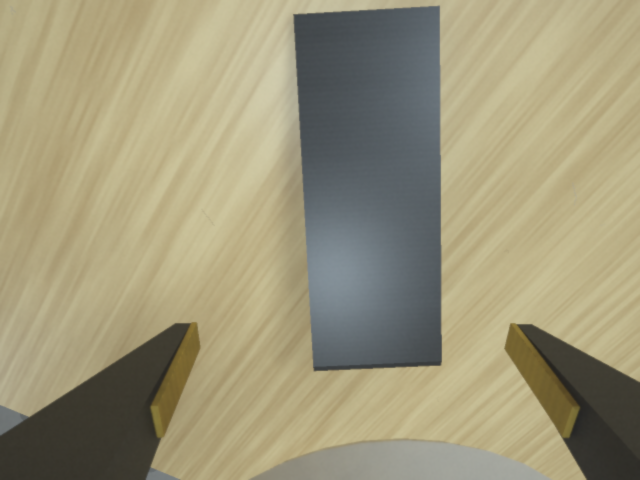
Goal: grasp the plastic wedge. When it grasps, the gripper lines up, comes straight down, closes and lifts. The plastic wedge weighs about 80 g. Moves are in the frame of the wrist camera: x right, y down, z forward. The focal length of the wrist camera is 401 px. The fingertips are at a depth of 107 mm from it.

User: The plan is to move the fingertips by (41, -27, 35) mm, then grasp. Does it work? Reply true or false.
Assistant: false
